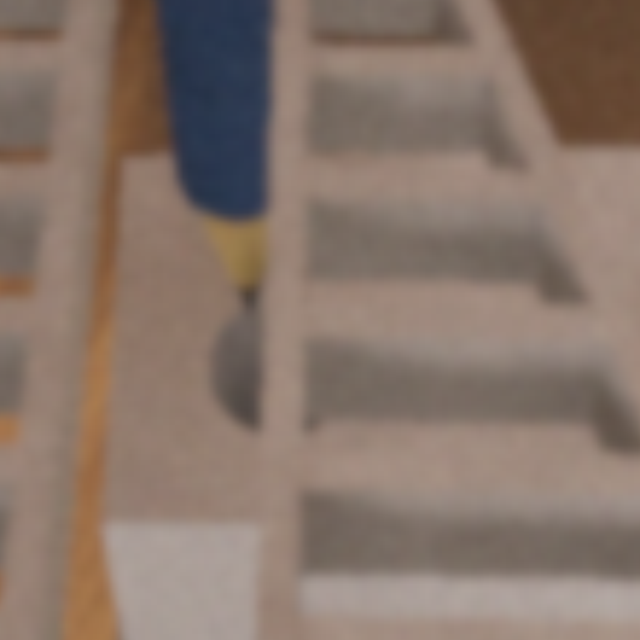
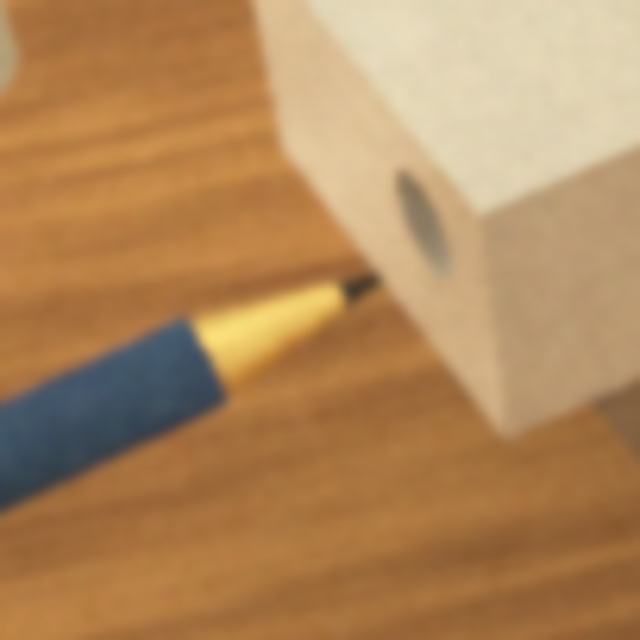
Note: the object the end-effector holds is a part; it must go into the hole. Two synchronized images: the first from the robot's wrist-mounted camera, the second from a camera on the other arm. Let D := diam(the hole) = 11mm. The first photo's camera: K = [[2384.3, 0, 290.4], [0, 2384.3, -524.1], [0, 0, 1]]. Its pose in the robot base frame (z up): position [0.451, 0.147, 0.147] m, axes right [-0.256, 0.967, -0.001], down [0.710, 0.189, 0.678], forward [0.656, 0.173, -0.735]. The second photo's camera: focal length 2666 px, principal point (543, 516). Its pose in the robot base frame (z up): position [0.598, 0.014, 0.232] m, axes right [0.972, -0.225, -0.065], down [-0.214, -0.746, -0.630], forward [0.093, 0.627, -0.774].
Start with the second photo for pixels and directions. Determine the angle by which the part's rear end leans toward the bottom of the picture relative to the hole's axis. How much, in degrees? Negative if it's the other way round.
1.4
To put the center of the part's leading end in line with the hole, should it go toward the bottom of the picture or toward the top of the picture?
Up
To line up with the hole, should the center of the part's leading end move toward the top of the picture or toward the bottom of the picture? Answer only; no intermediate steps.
Up
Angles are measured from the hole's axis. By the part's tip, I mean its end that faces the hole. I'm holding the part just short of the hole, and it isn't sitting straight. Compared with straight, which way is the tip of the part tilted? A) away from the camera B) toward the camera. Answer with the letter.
B
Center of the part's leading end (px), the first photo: (249, 304)
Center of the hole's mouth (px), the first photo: (281, 365)
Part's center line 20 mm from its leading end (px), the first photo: (237, 148)
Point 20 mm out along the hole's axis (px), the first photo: (271, 225)
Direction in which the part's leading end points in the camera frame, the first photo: [0.03, 0.76, 0.65]
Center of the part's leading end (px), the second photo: (382, 276)
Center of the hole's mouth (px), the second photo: (423, 223)
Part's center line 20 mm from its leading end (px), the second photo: (185, 370)
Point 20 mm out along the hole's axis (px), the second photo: (227, 310)
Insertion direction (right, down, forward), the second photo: [0.87, -0.42, 0.27]
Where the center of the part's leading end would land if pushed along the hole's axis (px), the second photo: (436, 252)
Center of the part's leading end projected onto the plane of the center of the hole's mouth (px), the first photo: (253, 341)
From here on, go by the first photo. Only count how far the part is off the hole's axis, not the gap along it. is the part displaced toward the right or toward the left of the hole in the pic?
toward the left
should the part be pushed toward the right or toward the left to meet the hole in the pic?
toward the right
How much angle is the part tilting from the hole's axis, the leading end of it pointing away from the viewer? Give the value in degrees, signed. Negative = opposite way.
-2.1
